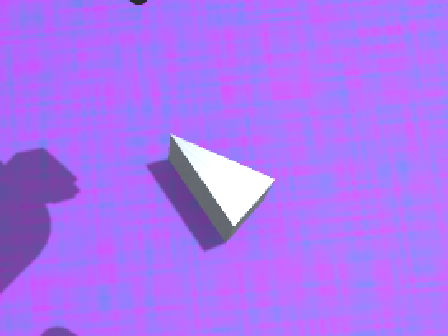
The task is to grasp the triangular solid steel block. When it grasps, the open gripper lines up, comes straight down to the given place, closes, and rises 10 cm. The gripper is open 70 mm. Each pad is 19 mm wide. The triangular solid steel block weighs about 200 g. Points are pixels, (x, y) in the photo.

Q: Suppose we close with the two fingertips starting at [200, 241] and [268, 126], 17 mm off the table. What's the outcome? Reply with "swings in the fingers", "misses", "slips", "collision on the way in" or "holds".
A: holds
